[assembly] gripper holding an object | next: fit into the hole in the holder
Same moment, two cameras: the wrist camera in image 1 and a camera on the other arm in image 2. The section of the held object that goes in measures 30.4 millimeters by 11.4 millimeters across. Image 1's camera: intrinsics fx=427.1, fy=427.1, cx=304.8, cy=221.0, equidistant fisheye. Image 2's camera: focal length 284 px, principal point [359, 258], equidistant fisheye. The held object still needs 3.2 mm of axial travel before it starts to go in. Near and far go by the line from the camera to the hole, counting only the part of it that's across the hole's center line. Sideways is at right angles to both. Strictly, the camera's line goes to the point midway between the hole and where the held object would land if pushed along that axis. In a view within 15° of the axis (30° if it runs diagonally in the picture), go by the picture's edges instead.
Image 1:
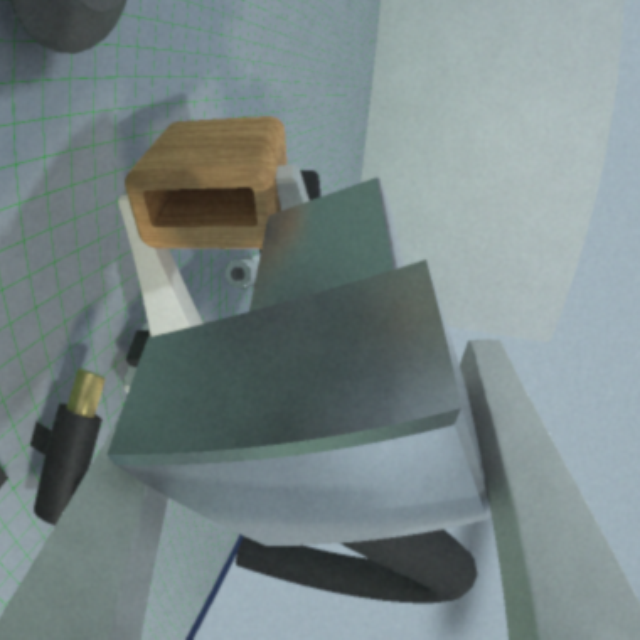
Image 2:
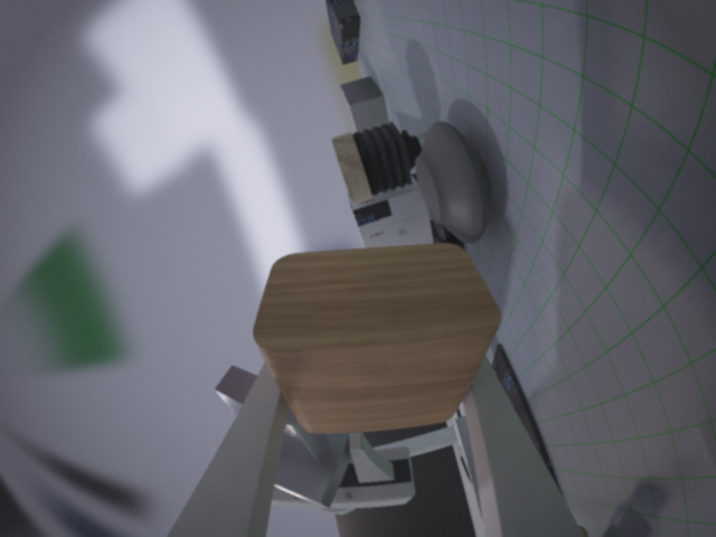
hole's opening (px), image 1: [199, 208]
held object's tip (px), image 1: [329, 214]
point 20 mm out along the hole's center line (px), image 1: [178, 253]
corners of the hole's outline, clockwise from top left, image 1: [142, 190], [253, 186], [258, 226], [151, 227]
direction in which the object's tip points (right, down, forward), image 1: [0.05, -0.57, 0.82]
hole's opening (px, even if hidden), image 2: [373, 384]
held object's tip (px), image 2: [258, 393]
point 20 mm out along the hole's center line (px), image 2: [373, 411]
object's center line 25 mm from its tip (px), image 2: [280, 424]
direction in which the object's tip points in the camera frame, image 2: [-0.05, -0.82, -0.57]
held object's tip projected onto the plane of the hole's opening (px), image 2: [255, 388]
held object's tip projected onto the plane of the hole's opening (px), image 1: [329, 207]

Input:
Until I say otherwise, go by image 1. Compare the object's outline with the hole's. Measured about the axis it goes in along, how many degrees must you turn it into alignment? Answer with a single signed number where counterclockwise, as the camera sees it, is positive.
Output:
-22 degrees

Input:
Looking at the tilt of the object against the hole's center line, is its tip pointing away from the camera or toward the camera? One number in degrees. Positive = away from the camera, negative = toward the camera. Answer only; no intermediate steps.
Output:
-1

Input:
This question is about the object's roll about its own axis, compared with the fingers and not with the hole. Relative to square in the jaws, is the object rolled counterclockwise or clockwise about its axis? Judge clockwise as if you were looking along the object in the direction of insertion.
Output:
counterclockwise

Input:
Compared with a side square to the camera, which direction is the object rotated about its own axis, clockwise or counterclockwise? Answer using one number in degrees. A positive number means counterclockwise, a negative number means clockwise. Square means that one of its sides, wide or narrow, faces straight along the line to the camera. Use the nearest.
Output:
22

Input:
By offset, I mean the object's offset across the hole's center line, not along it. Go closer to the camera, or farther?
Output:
Farther.

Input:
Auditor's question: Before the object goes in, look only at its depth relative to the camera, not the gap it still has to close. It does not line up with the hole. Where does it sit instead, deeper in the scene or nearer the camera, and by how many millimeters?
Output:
Nearer the camera, 10 mm

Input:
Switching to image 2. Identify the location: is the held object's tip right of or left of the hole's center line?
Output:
left

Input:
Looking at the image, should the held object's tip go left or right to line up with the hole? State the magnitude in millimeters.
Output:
33 mm right
